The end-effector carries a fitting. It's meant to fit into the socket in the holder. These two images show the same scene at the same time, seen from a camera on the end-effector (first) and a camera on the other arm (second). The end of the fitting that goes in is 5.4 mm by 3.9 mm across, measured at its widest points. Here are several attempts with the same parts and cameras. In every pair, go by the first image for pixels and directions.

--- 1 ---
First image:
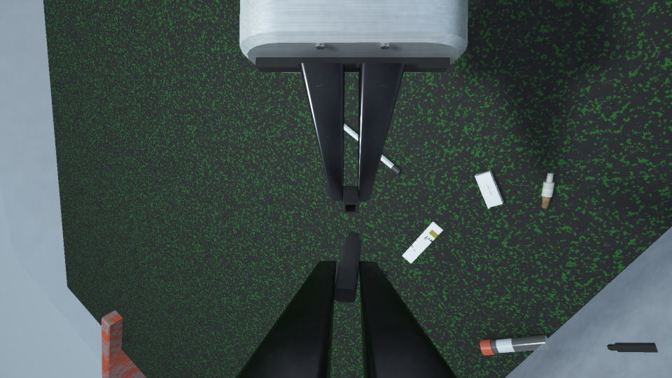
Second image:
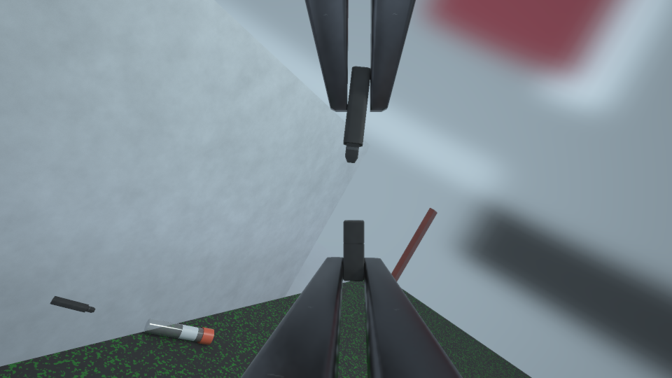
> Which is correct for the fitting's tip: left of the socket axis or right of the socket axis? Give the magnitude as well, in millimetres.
1.4 mm right
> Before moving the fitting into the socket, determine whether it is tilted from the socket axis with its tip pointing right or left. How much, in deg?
6° right
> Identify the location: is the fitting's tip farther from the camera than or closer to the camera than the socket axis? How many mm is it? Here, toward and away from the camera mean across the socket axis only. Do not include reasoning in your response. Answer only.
1.9 mm farther
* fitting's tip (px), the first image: [354, 234]
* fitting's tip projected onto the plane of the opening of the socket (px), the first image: [353, 211]
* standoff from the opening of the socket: 24.1 mm

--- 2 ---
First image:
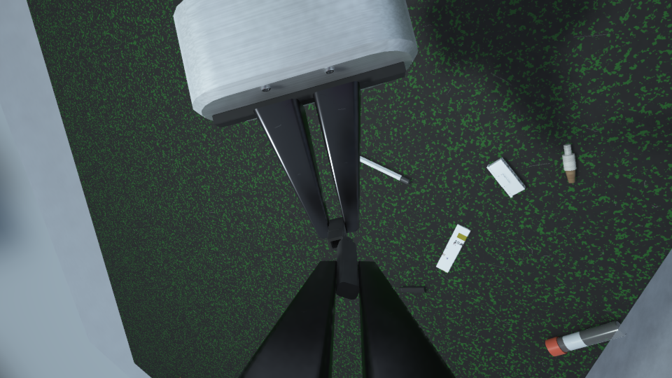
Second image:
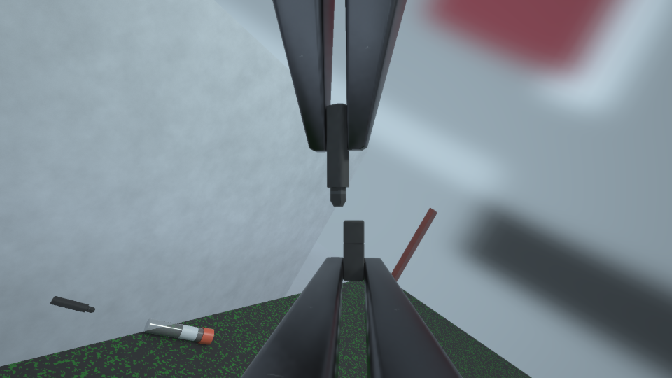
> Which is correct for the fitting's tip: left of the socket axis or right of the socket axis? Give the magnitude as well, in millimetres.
4.7 mm right
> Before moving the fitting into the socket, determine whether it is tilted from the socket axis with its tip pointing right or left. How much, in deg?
1° left
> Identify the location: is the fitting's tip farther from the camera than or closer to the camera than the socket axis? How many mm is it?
6.2 mm closer
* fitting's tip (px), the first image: [346, 238]
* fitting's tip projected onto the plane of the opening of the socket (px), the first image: [346, 233]
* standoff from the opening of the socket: 5.8 mm

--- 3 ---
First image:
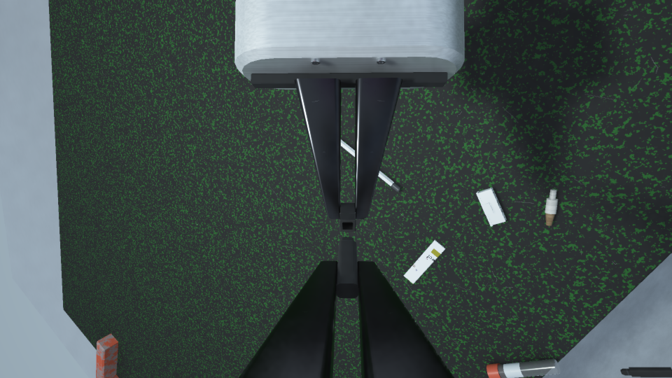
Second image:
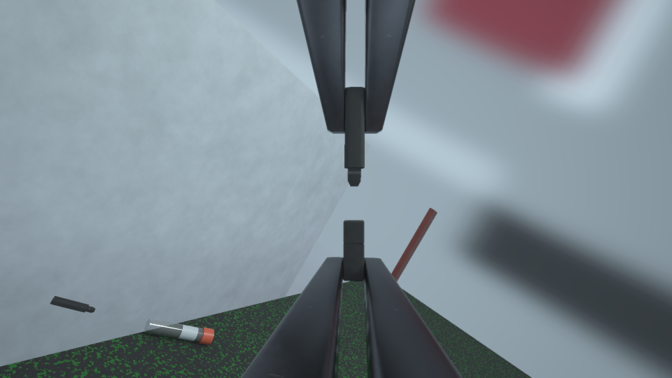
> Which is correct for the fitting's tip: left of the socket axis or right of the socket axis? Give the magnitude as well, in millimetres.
0.0 mm
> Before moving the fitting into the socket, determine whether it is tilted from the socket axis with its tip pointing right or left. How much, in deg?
0°
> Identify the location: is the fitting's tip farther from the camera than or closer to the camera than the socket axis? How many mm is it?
0.0 mm
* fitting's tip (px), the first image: [347, 238]
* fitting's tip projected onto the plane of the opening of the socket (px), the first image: [347, 226]
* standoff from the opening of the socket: 14.0 mm

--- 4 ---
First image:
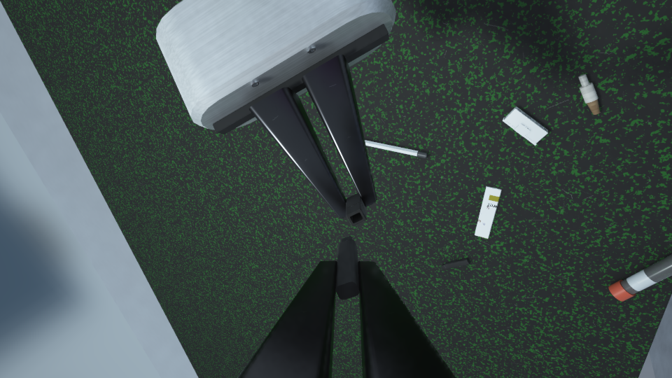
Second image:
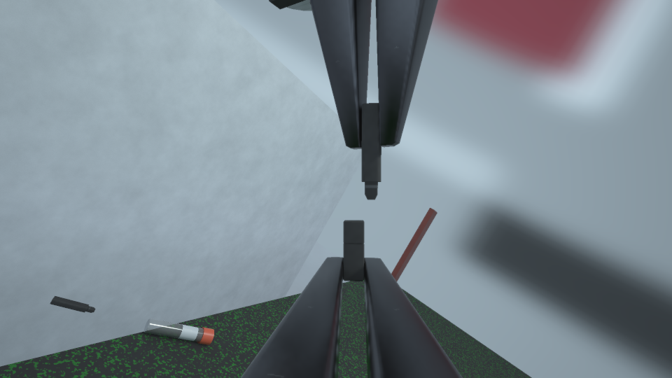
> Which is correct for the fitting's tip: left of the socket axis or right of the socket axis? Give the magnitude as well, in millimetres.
4.6 mm left
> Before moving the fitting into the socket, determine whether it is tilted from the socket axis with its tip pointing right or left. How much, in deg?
0°
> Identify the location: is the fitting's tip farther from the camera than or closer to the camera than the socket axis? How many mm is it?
7.0 mm farther
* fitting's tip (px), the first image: [347, 238]
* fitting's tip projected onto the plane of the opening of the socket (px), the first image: [347, 230]
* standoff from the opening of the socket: 8.6 mm
